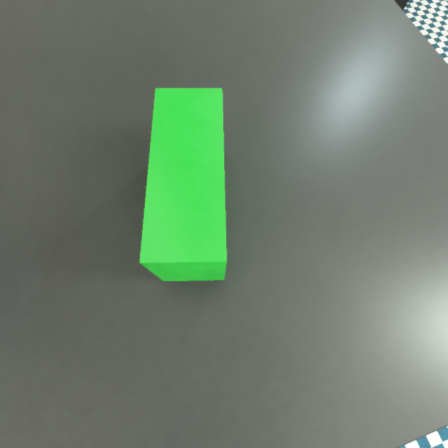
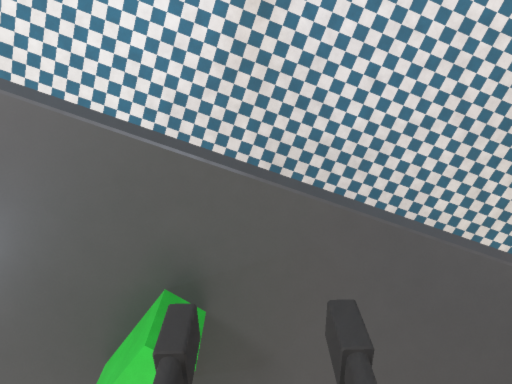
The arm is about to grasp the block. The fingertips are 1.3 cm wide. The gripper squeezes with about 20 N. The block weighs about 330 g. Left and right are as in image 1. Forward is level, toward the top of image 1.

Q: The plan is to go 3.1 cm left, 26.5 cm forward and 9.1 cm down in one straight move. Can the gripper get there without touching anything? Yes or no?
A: Yes
